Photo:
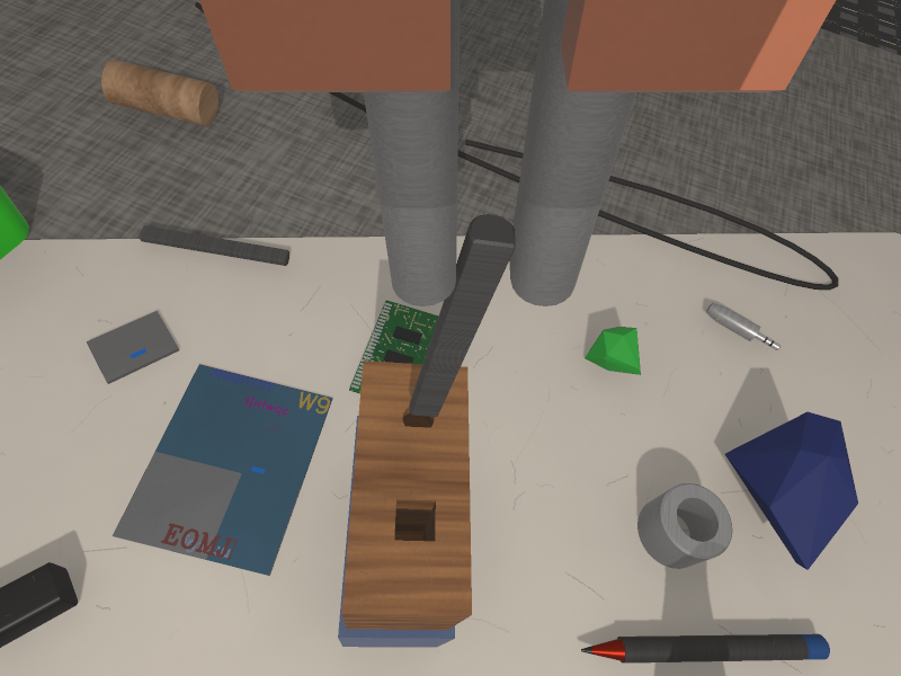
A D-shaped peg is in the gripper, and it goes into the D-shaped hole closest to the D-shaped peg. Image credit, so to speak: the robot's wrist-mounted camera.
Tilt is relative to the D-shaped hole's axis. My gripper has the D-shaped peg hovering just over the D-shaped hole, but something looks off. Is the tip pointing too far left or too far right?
Too far left.
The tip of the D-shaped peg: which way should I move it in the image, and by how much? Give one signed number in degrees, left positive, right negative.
-4°
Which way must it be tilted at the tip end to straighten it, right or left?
right
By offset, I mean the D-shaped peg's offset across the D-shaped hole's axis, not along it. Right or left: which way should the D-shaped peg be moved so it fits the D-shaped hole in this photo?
left
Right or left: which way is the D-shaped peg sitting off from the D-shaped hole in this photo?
right
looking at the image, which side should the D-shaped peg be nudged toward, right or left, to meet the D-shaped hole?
left
